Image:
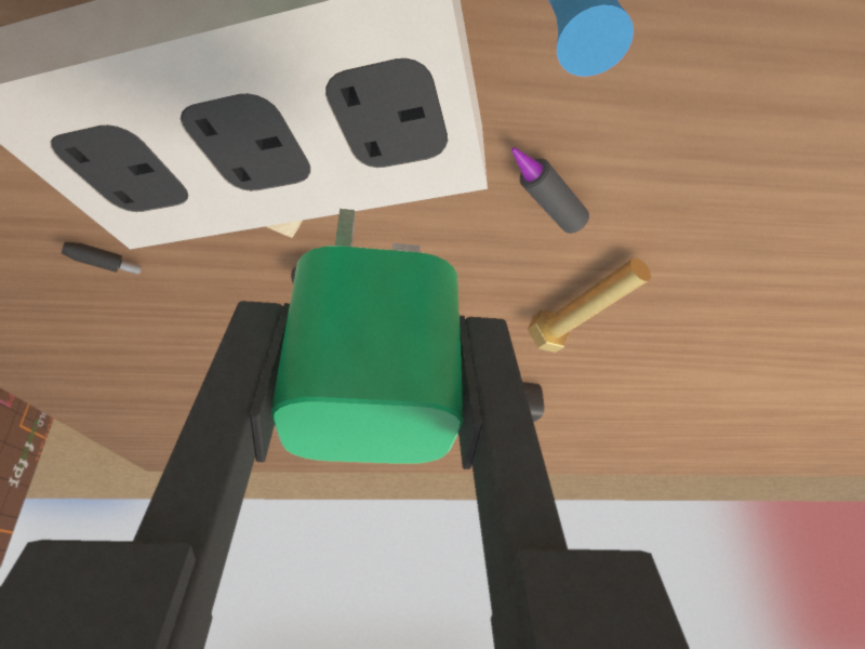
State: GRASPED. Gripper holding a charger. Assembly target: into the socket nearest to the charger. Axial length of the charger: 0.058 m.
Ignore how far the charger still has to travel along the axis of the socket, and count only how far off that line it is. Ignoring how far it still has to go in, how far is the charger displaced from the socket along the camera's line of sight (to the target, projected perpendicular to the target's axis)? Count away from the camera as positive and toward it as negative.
+4.4 mm

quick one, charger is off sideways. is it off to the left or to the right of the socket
to the left

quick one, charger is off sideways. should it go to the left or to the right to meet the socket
to the right

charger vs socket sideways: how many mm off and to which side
1.2 mm, left

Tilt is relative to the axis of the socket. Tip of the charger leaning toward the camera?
No

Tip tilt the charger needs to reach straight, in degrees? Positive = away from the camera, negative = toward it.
-3.5°

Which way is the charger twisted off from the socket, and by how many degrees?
Clockwise, 20.3°

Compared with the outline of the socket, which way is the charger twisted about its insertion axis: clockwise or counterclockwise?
It's twisted clockwise.

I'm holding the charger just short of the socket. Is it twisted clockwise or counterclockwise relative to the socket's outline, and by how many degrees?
Clockwise, 20.3 degrees.
